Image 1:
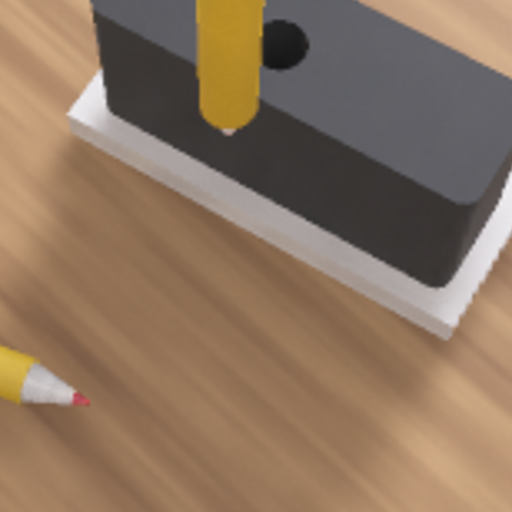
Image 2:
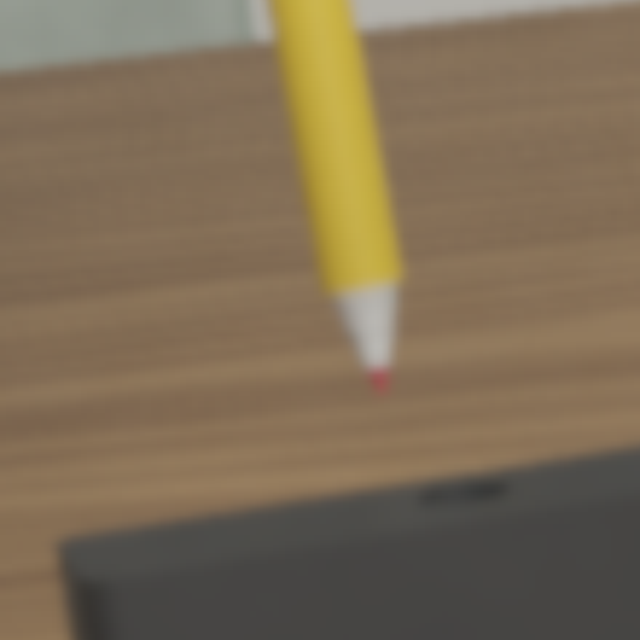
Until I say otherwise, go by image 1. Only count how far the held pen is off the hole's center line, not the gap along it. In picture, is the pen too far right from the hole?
No
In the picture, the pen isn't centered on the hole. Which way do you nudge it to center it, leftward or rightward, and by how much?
Rightward, 7.4 mm
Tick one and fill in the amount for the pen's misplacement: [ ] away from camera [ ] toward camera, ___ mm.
Toward camera, 19.4 mm
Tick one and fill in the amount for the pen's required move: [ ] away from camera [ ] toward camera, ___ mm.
Away from camera, 19.4 mm
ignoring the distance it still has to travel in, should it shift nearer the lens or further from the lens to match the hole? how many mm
further from the lens, 19.4 mm
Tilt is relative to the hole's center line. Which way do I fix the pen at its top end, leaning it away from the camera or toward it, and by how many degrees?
Away from the camera, 4°
